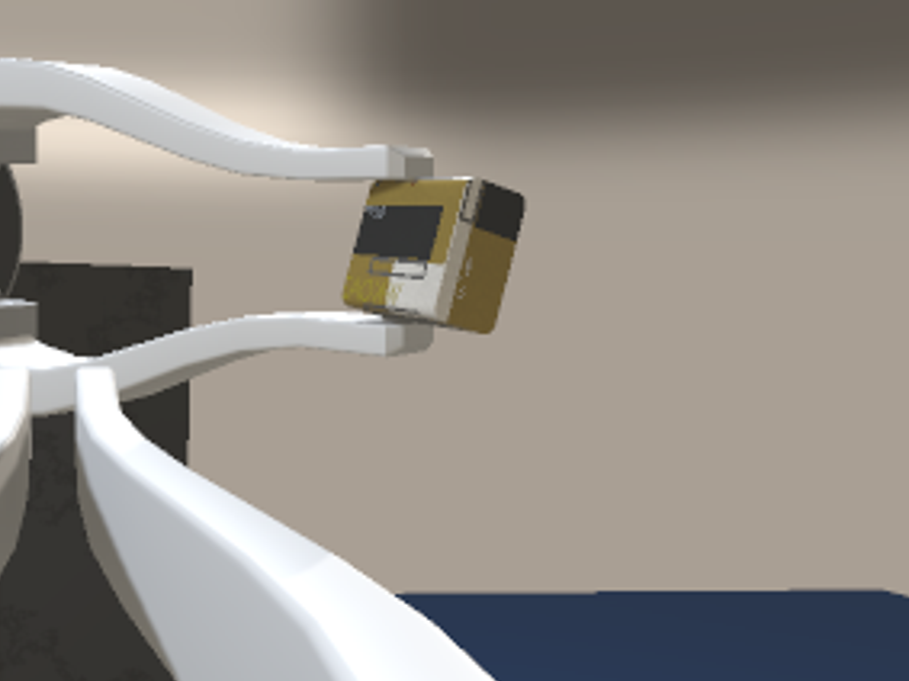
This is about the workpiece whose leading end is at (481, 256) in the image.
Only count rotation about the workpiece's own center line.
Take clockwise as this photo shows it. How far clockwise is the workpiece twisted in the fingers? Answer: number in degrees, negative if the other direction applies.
17
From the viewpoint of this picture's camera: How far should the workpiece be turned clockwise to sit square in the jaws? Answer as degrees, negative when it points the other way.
-17
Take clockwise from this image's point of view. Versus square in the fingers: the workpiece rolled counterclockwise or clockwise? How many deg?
17 deg clockwise
